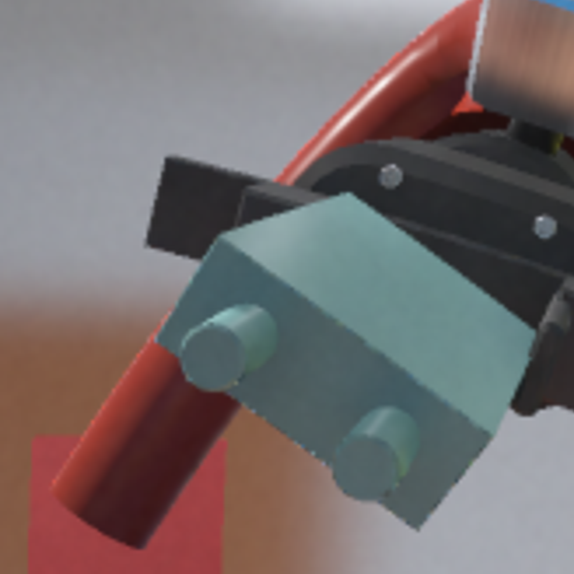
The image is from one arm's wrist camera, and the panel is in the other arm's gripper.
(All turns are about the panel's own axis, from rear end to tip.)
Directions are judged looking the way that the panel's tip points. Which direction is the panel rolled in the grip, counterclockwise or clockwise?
Counterclockwise
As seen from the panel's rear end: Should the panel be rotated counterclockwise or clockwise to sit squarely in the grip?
Clockwise
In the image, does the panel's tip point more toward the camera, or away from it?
Toward
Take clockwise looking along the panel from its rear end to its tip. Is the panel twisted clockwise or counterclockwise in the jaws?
Counterclockwise
